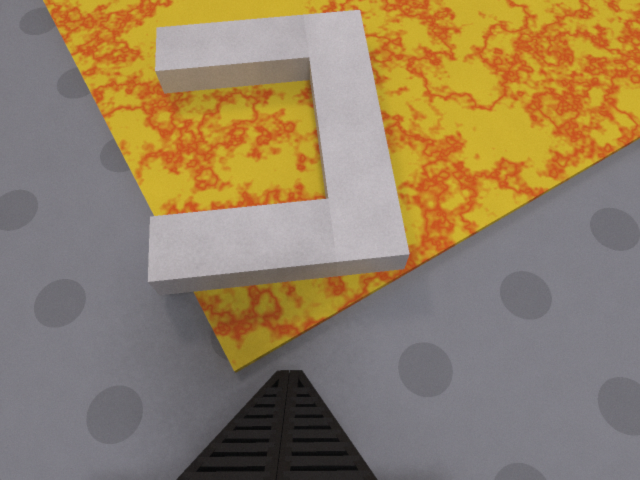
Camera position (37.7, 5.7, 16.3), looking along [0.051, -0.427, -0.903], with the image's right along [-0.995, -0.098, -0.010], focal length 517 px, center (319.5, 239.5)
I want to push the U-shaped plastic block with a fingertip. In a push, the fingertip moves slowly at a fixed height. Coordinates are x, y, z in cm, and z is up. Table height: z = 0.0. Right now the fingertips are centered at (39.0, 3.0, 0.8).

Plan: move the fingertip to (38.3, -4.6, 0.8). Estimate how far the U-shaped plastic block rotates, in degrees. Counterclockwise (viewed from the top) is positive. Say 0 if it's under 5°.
10

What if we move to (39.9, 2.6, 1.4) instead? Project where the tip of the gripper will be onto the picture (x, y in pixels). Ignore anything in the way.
(257, 361)

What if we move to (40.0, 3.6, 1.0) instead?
(250, 399)

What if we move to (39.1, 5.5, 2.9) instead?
(264, 474)
